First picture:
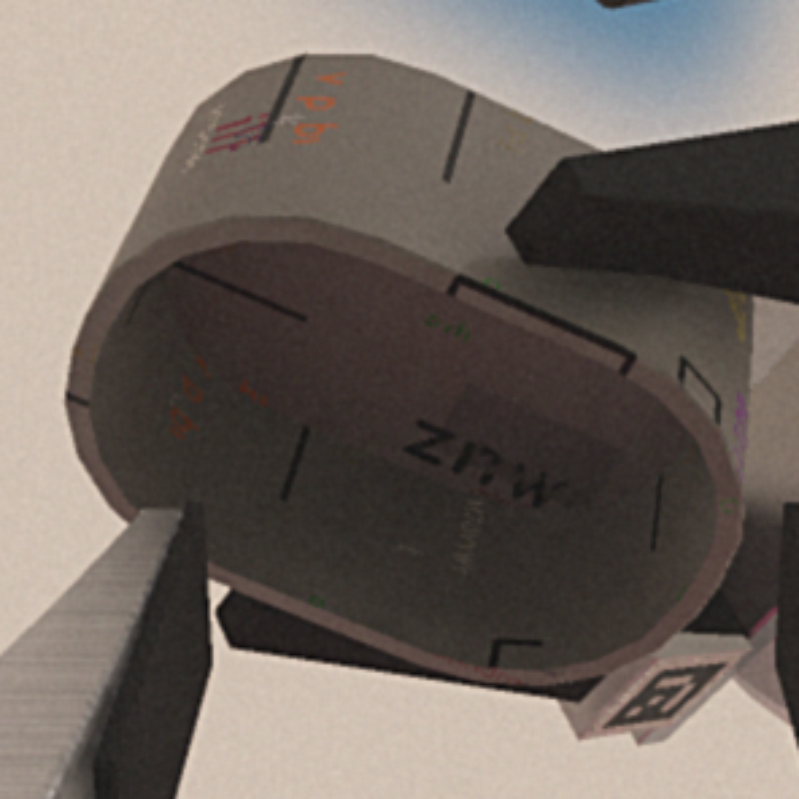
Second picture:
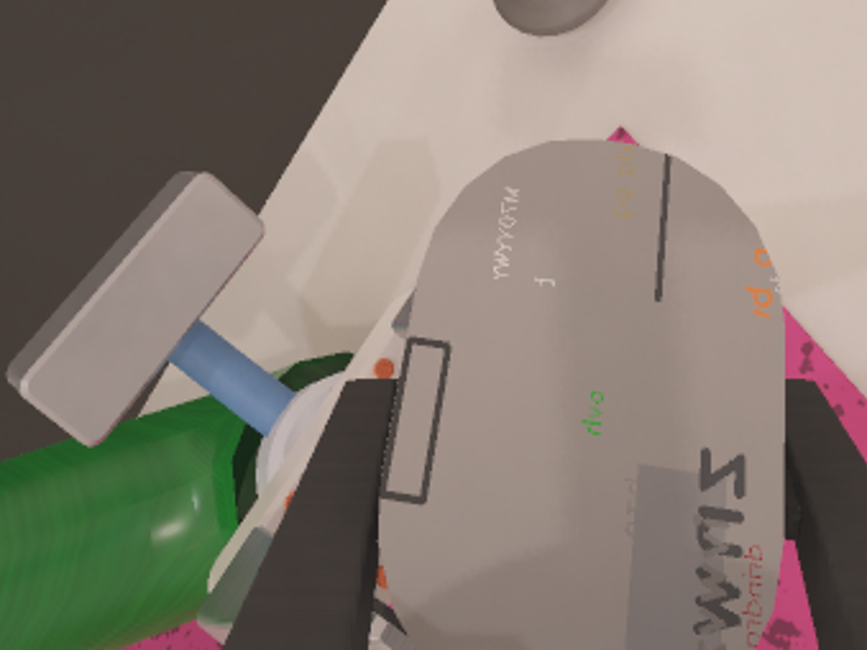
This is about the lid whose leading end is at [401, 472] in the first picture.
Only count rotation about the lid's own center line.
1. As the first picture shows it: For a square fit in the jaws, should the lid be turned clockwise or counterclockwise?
clockwise
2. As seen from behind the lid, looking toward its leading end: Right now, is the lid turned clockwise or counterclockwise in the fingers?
clockwise
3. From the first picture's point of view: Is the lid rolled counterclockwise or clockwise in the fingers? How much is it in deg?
8 deg counterclockwise
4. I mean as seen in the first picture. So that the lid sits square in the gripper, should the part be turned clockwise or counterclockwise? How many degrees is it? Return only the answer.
8 deg clockwise
